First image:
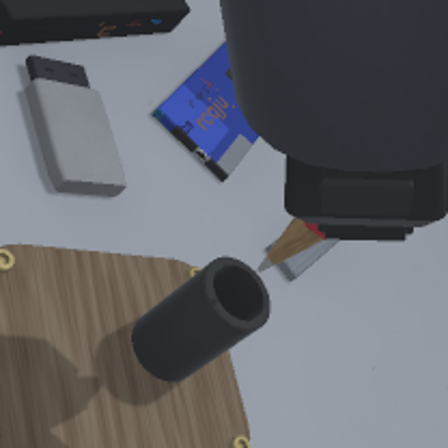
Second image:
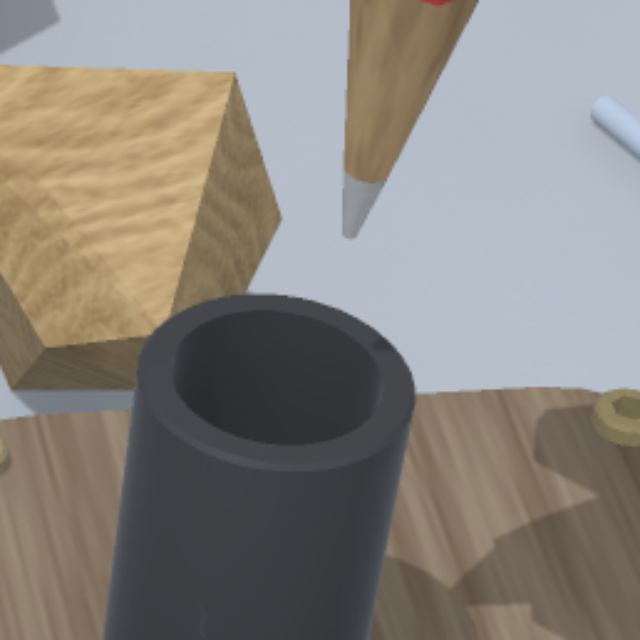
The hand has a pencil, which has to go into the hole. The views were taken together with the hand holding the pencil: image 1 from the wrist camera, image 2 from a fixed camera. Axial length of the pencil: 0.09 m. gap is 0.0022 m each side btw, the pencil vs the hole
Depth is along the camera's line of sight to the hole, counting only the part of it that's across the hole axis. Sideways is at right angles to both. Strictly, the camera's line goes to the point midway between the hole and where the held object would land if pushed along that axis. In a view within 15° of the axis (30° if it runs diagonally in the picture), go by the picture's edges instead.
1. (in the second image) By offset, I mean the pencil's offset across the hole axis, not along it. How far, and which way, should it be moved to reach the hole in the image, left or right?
3.3 mm left

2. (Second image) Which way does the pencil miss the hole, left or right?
right

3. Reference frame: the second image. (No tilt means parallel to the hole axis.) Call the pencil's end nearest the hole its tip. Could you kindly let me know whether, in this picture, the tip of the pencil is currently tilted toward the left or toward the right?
The tip is tilted toward the left.

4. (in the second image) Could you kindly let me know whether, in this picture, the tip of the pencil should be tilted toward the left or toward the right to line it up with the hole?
The tip should be tilted toward the right.

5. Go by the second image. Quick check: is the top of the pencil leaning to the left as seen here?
No.

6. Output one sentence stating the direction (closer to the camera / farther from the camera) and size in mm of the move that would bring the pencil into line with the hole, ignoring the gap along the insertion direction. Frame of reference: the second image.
Move it 1.7 mm closer to the camera.

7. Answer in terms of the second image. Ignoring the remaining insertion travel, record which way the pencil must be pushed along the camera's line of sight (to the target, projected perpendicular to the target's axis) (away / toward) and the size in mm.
Toward, 1.7 mm

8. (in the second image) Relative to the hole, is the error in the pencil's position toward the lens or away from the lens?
Away from the lens
